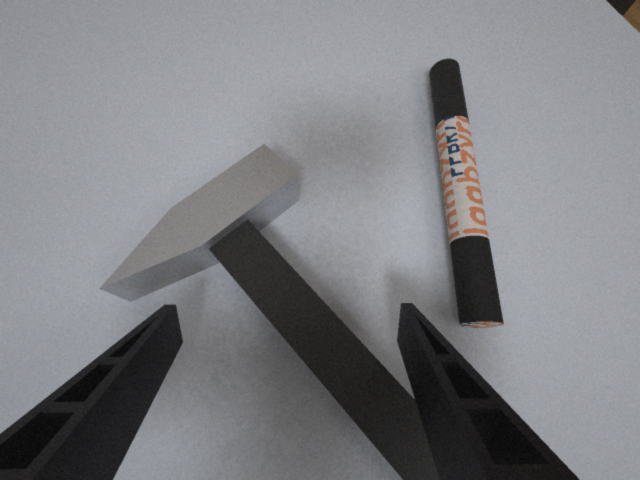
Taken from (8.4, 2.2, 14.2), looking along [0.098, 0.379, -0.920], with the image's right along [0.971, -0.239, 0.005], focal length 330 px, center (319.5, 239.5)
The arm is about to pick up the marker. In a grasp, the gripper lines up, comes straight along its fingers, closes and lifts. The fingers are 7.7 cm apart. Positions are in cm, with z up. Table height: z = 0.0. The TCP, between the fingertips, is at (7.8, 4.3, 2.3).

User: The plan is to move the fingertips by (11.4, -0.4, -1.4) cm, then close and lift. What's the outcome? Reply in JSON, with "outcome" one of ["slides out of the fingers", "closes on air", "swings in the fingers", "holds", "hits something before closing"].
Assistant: {"outcome": "hits something before closing"}

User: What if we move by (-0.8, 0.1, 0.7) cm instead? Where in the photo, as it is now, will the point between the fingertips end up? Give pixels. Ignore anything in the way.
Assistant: (263, 321)
